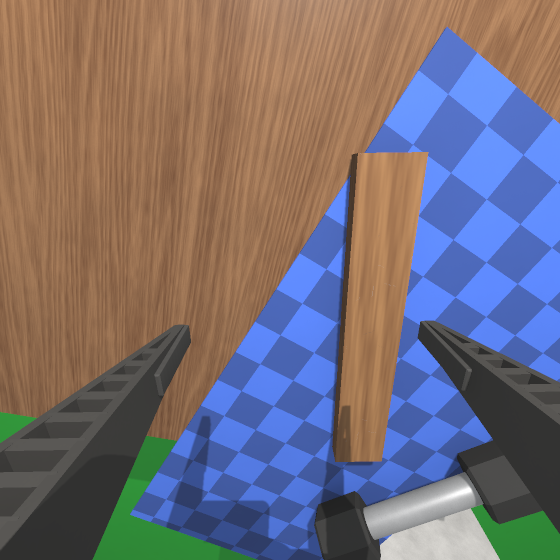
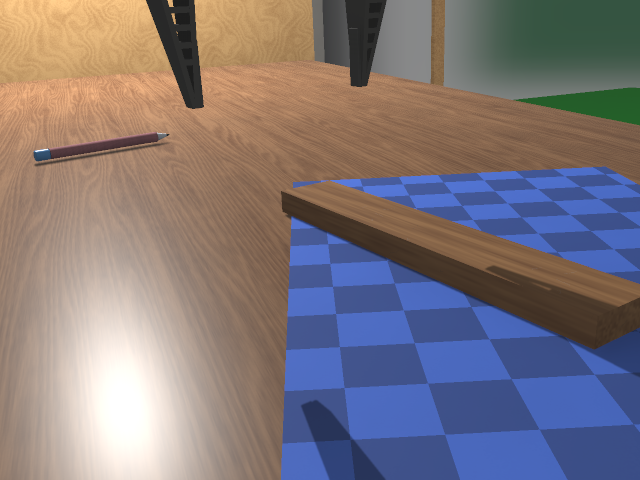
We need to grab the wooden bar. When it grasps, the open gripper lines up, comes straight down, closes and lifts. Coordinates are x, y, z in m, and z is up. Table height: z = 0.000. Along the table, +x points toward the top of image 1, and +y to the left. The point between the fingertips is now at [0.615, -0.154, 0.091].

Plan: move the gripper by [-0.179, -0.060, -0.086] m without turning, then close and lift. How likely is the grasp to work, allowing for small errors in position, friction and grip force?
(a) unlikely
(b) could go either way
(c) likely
b

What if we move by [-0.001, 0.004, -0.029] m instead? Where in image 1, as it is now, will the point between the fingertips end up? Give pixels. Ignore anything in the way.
[292, 303]

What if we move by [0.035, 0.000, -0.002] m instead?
[306, 249]

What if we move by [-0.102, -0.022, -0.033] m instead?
[329, 441]
